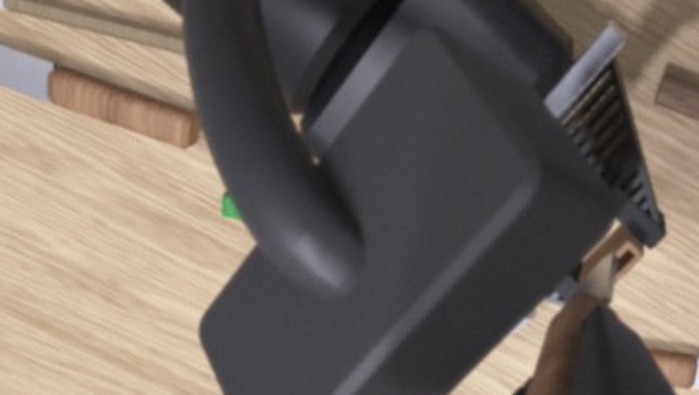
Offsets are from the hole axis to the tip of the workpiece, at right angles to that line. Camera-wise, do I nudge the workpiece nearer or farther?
farther

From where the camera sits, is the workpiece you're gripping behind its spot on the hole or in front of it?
In front

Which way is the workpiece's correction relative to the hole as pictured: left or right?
Right

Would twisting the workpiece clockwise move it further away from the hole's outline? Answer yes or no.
No
